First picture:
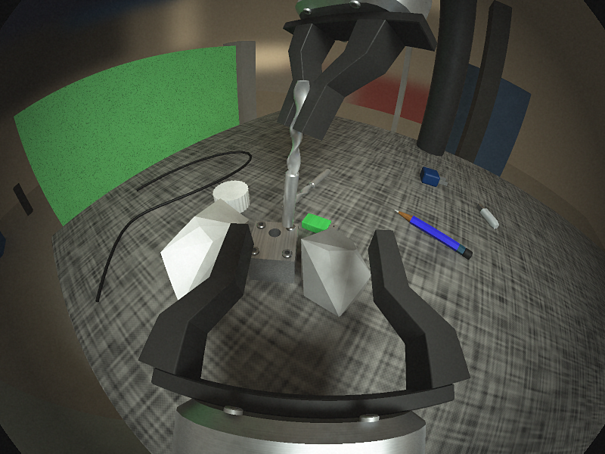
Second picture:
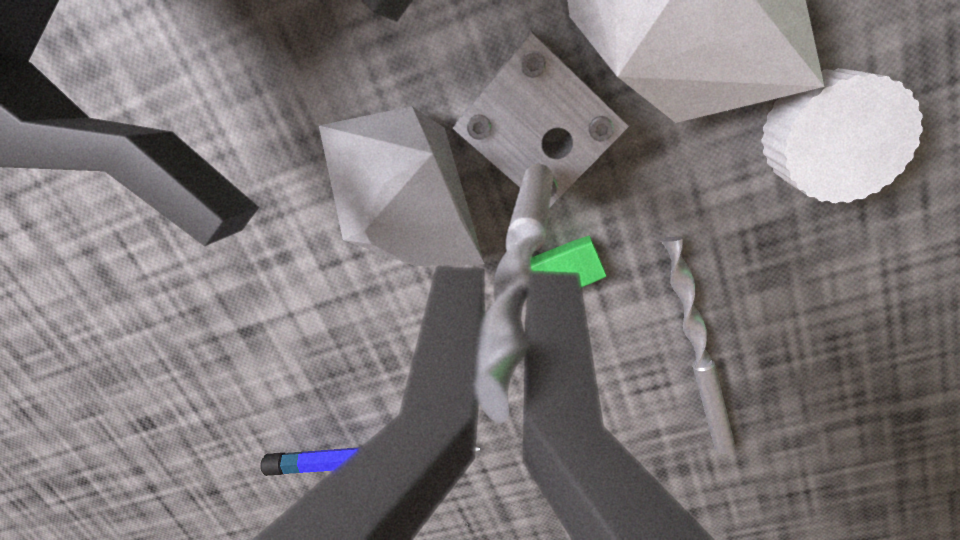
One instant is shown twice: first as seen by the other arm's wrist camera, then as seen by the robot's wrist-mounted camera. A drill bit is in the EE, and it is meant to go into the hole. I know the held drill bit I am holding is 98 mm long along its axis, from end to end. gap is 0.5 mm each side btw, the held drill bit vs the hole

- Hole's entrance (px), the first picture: (274, 232)
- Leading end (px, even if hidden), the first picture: (287, 224)
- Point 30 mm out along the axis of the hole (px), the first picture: (273, 199)
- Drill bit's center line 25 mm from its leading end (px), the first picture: (289, 197)
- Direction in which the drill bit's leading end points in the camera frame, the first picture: [-0.12, 0.70, 0.71]
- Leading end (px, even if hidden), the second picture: (538, 176)
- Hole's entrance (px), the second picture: (557, 143)
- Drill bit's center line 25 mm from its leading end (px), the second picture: (532, 206)
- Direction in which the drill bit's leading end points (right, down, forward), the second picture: [0.15, -0.44, 0.89]
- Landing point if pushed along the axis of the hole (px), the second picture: (538, 169)
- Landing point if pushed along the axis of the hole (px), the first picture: (287, 232)

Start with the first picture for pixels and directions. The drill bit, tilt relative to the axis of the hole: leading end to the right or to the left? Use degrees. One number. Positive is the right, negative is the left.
-4

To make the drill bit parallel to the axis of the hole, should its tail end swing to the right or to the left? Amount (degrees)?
4° left

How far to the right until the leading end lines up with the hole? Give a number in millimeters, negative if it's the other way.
-9

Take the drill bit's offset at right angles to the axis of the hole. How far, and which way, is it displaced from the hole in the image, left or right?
9 mm right

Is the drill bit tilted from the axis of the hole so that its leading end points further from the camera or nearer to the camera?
Further

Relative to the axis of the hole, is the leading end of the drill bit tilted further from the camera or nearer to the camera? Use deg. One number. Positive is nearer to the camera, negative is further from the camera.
-3

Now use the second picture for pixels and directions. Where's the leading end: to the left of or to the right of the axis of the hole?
Left
